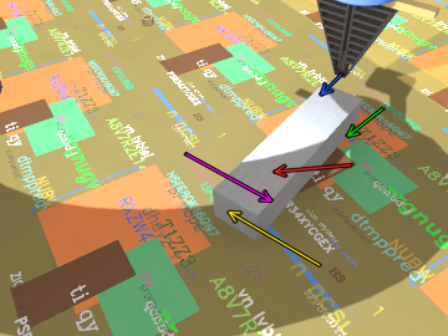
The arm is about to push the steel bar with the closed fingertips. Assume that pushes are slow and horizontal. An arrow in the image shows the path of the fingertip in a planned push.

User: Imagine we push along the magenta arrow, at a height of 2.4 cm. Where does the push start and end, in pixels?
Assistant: From (186, 154) to (271, 200)

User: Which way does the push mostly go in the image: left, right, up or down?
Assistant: right

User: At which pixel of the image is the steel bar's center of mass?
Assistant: (293, 153)

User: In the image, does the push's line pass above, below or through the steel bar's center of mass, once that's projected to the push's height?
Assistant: Below it

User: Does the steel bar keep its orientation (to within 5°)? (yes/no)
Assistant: no
